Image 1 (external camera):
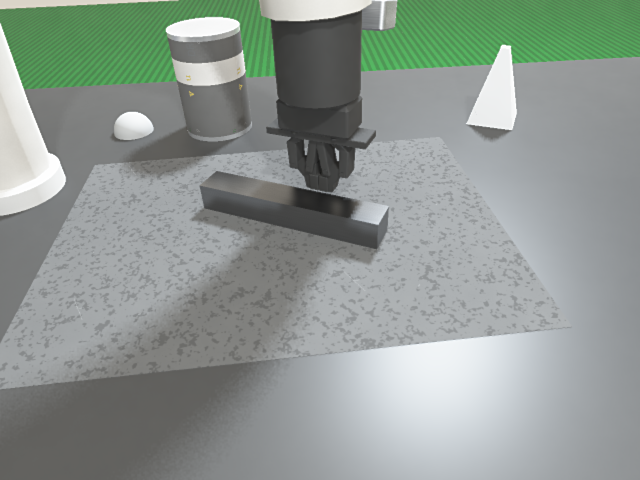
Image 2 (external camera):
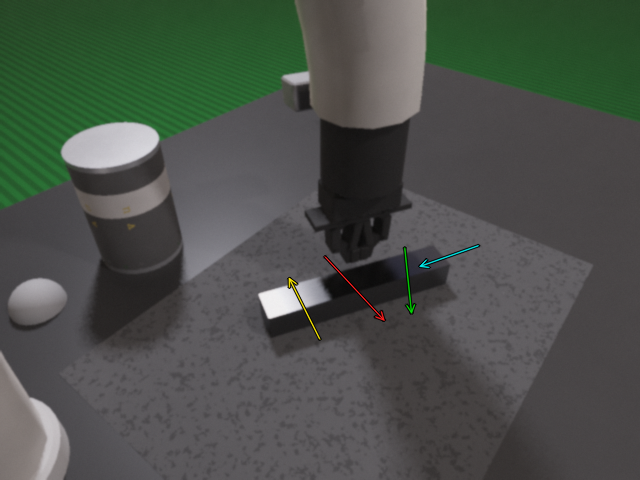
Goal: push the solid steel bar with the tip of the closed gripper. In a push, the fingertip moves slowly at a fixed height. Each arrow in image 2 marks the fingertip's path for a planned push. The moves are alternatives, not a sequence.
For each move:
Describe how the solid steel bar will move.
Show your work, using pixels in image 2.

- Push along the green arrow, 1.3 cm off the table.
Center of mass: [357, 288]
Path: [404, 247] to [411, 312]
Looking along the push, its line passes 4.3 cm left of the center of mass.
Pushing on the left turns it clockwise.
Answer: It slides, and turns clockwise by about 40° (seen from above).

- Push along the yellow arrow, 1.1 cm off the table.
Center of mass: [357, 288]
Path: [319, 339] to [289, 278]
Looking along the push, its line passes 4.8 cm left of the center of mass.
Pushing on the left turns it clockwise.
Answer: It slides, and turns clockwise by about 35° (seen from above).
